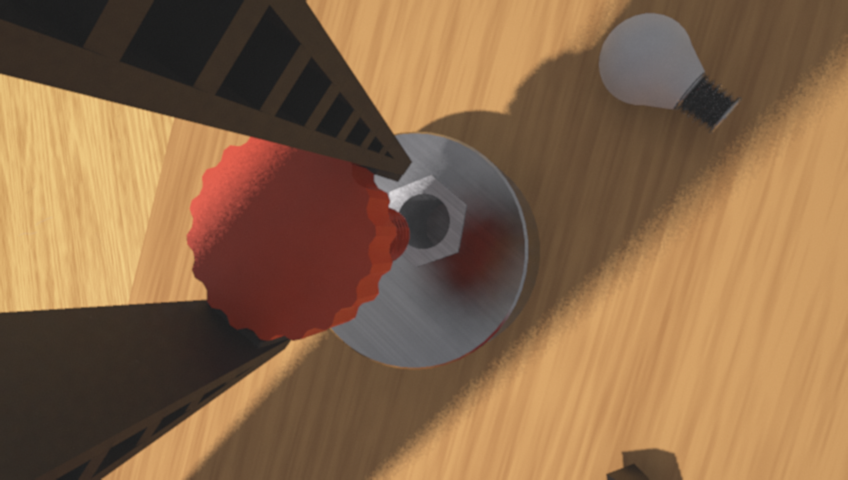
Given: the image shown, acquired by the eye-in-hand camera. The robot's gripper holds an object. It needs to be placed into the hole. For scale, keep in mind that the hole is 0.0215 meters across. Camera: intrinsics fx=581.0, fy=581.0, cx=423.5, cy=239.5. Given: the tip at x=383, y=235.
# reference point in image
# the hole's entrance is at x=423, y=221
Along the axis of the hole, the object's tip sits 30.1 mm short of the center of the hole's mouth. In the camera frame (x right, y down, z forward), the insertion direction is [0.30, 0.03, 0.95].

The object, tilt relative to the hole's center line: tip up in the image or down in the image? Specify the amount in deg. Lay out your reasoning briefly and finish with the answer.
Tip at x=383, y=235
50 mm back along its center line: x=314, y=235
If it were straight, that would be at x=311, y=226
The difference has a component of 7.8 px down in the image
At about 3.9 px/mm, that's 7.8 / 3.9 = 2.0 mm
Its tail end leans asin(2.0 / 50) = 2° that way, so its tip points up in the image
Final answer: Up, 2 degrees

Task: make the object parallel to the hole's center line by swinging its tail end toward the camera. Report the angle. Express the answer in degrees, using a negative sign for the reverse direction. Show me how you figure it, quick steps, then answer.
If it were straight, the object would be seen about 22° from end-on
It's seen about 20° from end-on
Its tail end leans 22 - 20 = 2° toward the camera, so its tip points away from the camera
Final answer: -2

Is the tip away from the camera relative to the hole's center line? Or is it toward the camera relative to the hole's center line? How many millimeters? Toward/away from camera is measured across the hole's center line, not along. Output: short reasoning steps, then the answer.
Tip at x=383, y=235, hole at x=423, y=221
Gap along the axis ≈ 30.1 mm
Pushed straight in, it lands at x=411, y=238
Its miss has a component of 8.6 px away from the camera
Scale that way ≈ 2.45 px/mm
Offset = 8.6 / 2.45 = 3.5 mm
Final answer: Away, 3.5 mm
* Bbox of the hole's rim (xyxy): [396, 193, 449, 249]
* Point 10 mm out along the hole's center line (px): x=414, y=219
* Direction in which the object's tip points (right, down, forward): [0.28, -0.01, 0.96]
